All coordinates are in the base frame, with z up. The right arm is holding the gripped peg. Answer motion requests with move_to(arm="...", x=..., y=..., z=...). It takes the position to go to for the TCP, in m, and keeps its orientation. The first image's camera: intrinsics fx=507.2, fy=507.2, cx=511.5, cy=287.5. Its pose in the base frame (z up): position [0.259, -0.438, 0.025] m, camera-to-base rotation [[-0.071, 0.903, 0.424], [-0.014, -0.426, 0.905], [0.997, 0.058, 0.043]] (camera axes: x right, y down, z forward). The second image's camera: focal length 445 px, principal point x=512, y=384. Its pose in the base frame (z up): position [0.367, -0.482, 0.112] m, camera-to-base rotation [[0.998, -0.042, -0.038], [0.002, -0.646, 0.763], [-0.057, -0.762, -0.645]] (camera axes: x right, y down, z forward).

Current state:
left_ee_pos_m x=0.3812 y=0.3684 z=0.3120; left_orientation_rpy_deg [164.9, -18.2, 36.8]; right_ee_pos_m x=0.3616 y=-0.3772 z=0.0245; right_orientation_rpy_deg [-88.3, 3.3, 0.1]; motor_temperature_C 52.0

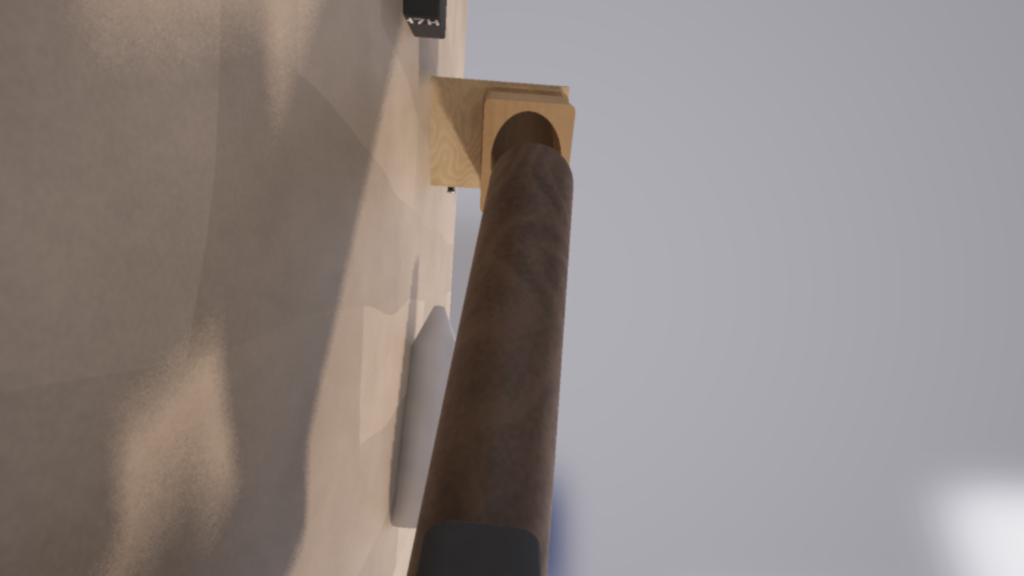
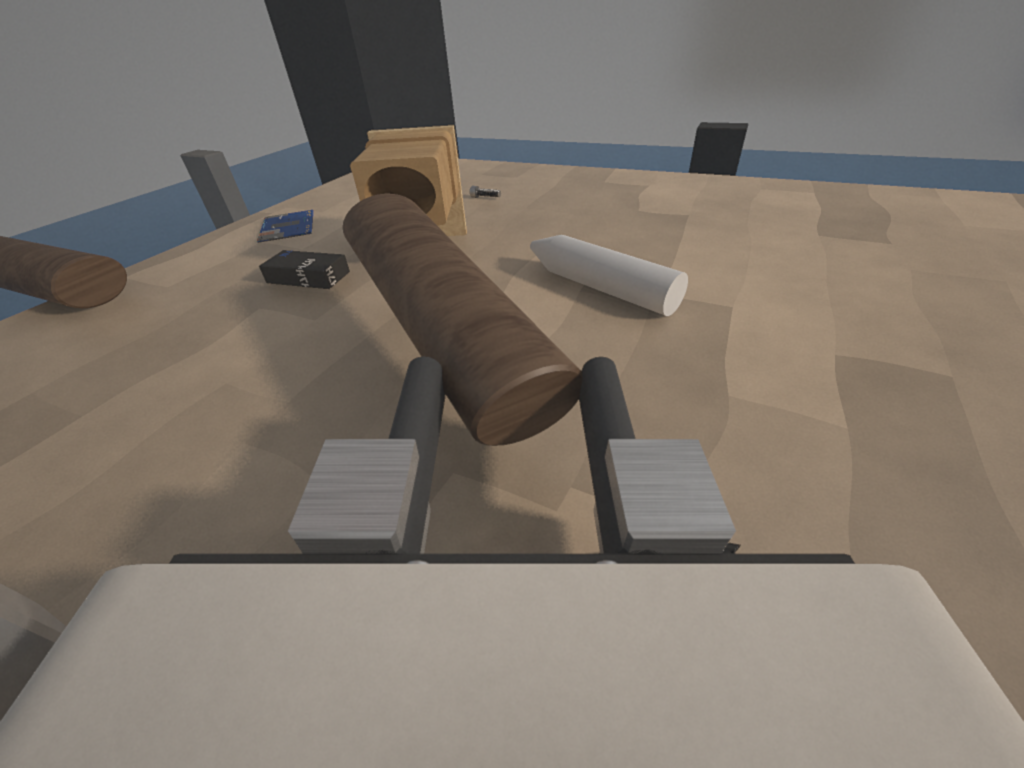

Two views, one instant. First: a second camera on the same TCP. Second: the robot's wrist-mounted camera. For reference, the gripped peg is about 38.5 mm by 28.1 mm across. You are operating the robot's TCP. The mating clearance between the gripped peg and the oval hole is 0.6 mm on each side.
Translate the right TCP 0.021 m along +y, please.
move_to(arm="right", x=0.3616, y=-0.3562, z=0.0245)
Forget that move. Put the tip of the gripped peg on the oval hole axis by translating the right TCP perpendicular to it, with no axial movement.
move_to(arm="right", x=0.3616, y=-0.3772, z=0.0244)
